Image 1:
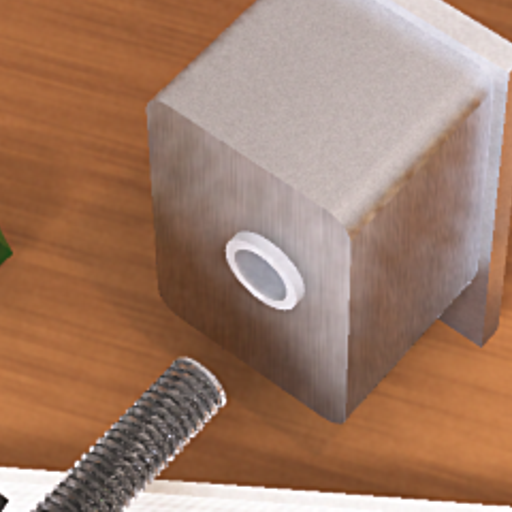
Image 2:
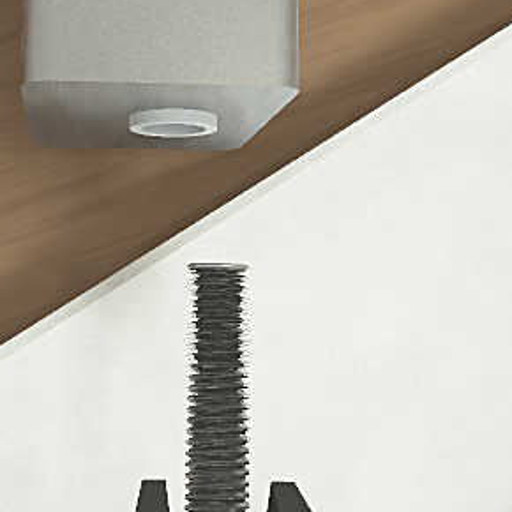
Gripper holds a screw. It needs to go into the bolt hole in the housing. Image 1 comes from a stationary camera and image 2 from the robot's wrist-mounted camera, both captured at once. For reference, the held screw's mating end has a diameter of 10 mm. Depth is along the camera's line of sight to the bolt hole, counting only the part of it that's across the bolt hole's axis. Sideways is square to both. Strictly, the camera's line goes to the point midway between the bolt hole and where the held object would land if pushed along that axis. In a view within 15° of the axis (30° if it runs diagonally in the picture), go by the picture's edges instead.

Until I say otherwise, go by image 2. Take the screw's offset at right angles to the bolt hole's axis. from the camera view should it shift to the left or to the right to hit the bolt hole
to the left
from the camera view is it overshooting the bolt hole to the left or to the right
to the right
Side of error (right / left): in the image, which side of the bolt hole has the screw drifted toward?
Right
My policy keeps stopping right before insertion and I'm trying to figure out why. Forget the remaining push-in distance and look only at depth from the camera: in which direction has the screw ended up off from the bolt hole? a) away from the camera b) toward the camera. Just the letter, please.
b
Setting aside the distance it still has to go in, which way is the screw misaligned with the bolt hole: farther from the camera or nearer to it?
Nearer
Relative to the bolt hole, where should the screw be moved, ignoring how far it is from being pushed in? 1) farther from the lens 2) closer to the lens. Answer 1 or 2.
1
